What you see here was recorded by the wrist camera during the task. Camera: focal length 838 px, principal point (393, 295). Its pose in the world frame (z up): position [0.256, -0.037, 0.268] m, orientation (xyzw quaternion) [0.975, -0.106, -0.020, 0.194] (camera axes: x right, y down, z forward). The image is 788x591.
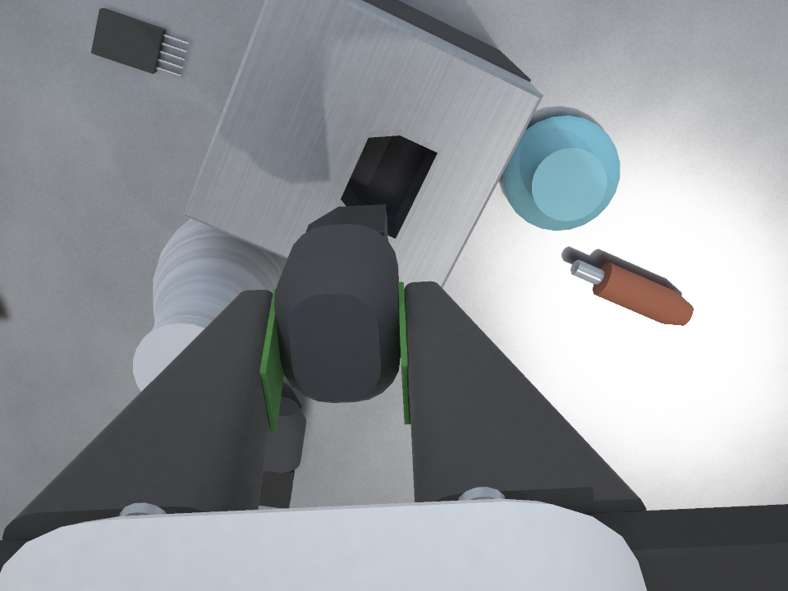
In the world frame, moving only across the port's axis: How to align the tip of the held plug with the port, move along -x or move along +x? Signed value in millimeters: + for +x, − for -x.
7.5

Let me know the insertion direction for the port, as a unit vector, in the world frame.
[0.00, 0.00, -1.00]

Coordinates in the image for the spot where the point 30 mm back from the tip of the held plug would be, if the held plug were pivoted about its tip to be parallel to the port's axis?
(341, 327)

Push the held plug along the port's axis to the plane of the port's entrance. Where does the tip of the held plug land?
(357, 209)

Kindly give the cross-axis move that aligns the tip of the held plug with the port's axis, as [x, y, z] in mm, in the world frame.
[7.5, 4.6, 0.0]

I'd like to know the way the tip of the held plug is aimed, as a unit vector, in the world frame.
[0.01, -0.01, -1.00]

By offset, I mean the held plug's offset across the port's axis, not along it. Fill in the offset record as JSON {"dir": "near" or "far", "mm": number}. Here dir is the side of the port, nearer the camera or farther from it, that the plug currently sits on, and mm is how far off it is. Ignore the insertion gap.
{"dir": "far", "mm": 6.7}

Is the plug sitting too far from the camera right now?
Yes

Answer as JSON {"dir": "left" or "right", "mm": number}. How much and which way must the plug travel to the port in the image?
{"dir": "right", "mm": 5.8}

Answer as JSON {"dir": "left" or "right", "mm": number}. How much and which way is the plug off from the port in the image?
{"dir": "left", "mm": 5.8}

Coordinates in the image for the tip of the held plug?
(350, 260)

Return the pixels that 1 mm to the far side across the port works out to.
4.4

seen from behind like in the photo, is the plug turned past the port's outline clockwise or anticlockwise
anticlockwise

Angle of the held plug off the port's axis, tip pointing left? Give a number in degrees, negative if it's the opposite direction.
-0.8

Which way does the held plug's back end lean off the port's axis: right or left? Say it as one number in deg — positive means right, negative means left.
-0.8

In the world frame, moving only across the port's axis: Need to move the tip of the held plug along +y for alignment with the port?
Yes

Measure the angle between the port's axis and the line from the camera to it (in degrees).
14.9 degrees

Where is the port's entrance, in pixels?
(385, 182)
